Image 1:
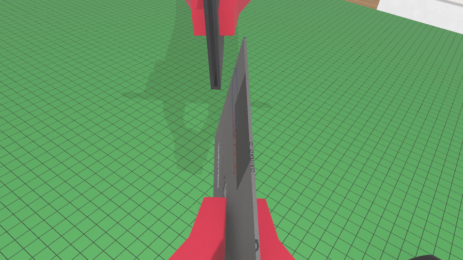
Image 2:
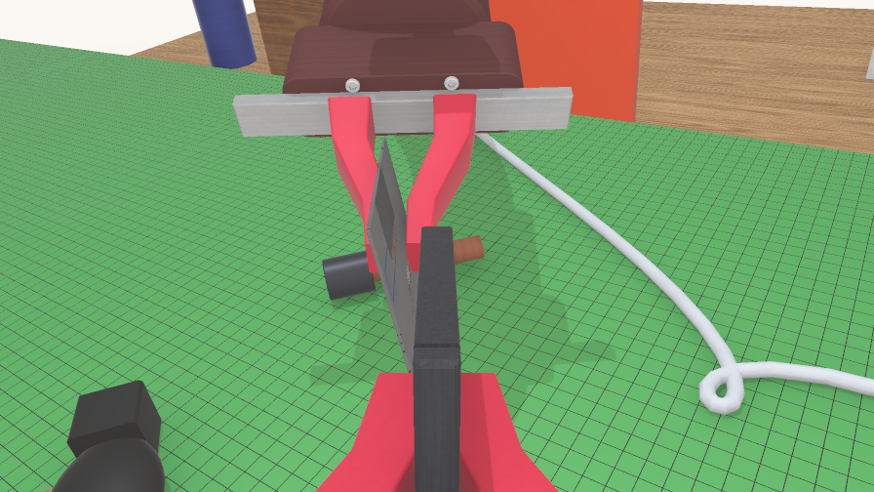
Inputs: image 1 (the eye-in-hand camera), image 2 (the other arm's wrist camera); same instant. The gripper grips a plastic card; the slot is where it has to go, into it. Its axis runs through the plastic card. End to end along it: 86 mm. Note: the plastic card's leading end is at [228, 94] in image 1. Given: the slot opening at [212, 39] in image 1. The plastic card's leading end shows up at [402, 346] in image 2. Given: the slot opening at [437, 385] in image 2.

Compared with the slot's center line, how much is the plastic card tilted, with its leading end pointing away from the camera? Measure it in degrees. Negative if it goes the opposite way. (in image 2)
0

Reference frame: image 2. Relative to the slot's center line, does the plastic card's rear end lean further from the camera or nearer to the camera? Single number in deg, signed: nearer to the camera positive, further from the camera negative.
0

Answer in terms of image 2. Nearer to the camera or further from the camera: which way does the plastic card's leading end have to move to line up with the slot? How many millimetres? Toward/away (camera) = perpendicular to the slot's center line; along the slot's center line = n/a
nearer, 7.9 mm

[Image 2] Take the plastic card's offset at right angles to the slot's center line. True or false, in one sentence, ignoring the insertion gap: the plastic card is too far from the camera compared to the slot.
True, it is too far from the camera.

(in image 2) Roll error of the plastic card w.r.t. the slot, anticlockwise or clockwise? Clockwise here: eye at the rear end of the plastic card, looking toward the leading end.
clockwise

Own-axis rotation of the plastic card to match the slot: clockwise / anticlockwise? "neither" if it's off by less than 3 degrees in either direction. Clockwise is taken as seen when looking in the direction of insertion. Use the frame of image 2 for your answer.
anticlockwise

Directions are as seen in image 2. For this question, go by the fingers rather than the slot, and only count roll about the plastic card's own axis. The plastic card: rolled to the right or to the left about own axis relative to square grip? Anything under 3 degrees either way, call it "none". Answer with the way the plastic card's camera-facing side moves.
left

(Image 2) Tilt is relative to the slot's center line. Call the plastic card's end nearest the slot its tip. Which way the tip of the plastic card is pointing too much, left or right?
It points too much to the right.

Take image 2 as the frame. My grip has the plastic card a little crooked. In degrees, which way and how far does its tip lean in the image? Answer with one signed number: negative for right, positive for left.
-2°

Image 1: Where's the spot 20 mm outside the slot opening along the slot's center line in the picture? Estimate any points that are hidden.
[208, 69]

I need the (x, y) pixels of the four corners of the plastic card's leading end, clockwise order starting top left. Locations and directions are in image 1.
[242, 39], [245, 40], [217, 134], [215, 134]

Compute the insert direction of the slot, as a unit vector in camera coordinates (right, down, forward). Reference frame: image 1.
[0.03, -0.76, 0.65]

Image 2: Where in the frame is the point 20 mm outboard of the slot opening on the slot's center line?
[437, 328]

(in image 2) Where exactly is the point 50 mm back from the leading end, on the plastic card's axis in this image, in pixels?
[404, 255]

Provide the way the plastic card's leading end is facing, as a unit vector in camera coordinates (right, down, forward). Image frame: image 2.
[0.04, 0.37, -0.93]

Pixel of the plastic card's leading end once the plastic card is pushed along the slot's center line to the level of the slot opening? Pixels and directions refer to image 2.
[394, 421]

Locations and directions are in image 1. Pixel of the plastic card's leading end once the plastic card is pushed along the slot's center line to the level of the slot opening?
[230, 53]
